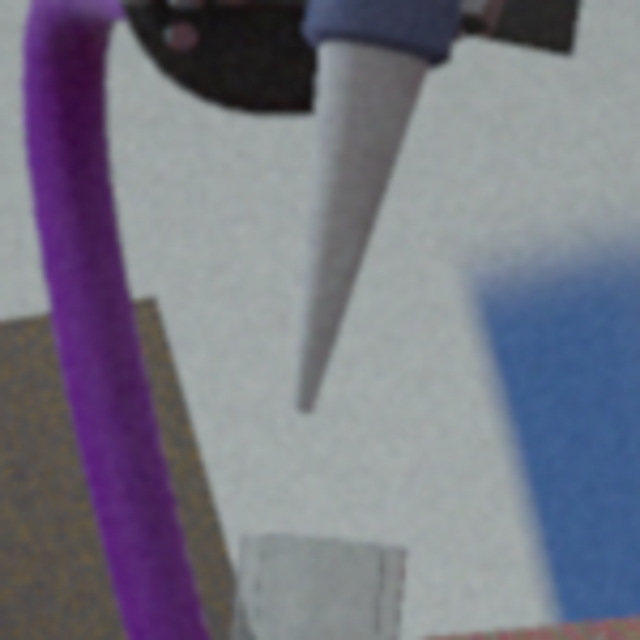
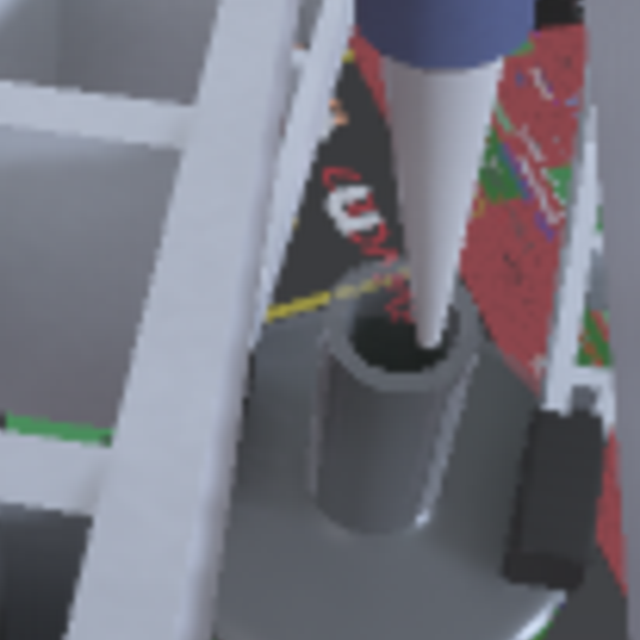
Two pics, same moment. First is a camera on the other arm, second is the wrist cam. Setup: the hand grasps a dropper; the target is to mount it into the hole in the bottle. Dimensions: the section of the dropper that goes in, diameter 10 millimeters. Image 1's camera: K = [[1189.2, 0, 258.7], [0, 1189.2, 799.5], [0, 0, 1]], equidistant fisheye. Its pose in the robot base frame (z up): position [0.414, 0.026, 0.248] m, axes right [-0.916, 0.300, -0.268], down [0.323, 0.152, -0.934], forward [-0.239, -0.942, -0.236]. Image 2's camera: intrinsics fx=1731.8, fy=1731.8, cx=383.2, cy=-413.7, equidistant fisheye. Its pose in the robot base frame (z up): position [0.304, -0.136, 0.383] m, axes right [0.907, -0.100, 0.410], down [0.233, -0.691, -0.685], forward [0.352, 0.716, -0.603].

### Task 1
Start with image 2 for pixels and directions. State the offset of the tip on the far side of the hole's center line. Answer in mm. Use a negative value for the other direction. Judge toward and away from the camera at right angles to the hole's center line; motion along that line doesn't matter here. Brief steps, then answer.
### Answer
Image 2: tip at (428, 340), hole at (402, 324)
Image 1: tip at (302, 411), hole at (324, 539)
Let g be the gap along the axis, d the offset away from image 2's camera, and s the offset to the right in image 2
s ≈ 2.6 mm
In image 2 it looks -1.0 mm out along the axis: 0.49 g + 0.87 d - 0.01 s = -1.0
In image 1 it looks 12.2 mm out along the axis: 1.0 g - 0.04 d = 12.2
Solving: g = 11.9 mm, d = -7.8 mm
Answer: -7.8
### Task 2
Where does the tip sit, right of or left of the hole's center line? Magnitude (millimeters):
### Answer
2.6 mm right
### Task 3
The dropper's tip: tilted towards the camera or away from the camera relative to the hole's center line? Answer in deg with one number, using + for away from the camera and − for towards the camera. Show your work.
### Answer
If it were straight, the dropper would be seen about 29° from end-on
It's seen about 43° from end-on
Its back end leans 43 - 29 = 14° away from the camera, so its tip points towards the camera
Answer: -14
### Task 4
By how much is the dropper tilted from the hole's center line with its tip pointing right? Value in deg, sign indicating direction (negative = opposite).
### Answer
6
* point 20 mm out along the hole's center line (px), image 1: (342, 319)
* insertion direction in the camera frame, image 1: [-0.08, 0.96, 0.26]
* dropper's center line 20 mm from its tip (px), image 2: (436, 172)
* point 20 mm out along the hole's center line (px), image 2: (423, 213)
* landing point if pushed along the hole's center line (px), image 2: (415, 399)
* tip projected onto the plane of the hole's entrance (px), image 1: (292, 534)
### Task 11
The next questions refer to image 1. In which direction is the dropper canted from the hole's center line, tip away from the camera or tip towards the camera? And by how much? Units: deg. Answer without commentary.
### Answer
13° away
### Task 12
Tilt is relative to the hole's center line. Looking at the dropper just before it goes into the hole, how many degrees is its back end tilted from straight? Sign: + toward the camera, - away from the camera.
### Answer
+13°
